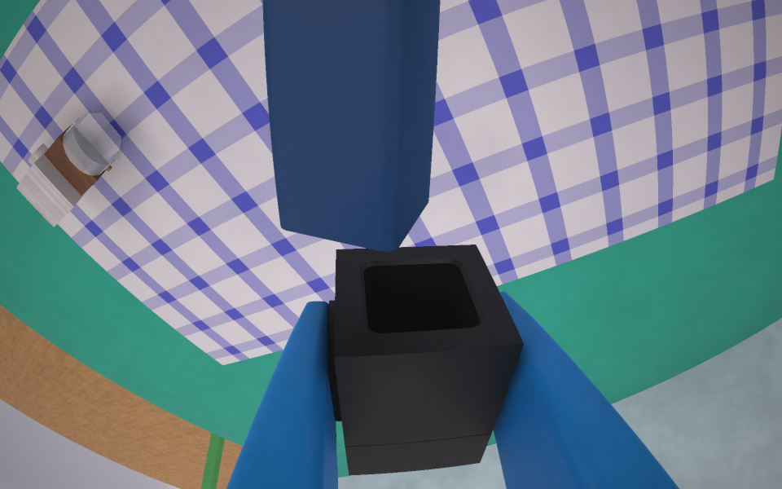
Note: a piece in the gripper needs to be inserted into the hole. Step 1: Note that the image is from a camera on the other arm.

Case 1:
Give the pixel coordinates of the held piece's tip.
(358, 211)
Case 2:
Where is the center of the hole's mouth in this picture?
(418, 291)
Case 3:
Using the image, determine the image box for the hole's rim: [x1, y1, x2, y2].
[363, 259, 483, 330]
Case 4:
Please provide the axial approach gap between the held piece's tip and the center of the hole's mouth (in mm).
15.8 mm
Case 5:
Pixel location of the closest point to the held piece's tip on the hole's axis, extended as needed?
(424, 209)
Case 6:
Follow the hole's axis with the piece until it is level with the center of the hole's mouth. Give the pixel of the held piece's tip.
(360, 293)
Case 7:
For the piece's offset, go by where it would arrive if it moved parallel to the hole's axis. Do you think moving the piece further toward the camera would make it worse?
Yes
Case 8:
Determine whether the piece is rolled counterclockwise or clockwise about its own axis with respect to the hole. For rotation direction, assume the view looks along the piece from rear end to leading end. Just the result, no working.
Clockwise
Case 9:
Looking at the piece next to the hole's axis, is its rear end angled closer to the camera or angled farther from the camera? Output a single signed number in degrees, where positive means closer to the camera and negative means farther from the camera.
0
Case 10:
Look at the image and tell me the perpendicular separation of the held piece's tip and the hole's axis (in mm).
10.1 mm
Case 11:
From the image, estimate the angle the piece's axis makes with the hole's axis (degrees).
0°
